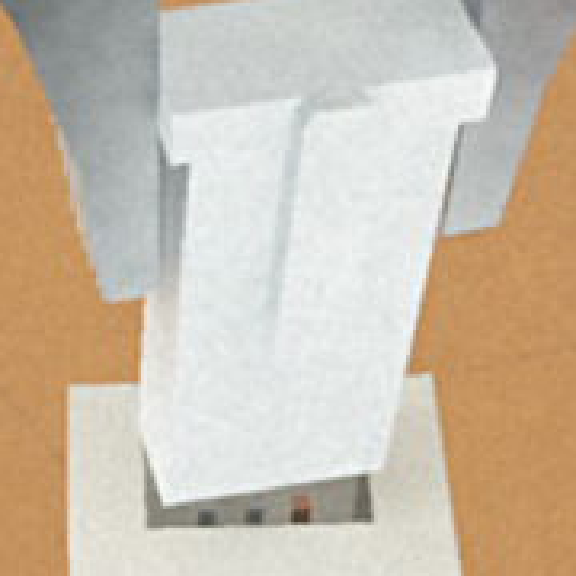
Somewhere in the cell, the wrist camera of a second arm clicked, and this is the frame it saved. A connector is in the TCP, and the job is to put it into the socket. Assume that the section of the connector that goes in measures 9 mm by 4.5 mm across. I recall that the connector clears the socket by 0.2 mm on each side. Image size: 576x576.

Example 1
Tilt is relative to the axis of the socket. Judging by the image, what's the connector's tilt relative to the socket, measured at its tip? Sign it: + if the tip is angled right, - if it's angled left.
-2°
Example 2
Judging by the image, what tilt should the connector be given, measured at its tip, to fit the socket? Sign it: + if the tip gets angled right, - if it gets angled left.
2°
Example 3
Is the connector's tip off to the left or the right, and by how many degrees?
The left, 2°
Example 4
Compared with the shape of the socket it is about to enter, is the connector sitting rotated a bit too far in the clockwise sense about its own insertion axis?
No
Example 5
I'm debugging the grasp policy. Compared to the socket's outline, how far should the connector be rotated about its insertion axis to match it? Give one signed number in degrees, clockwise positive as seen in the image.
12°
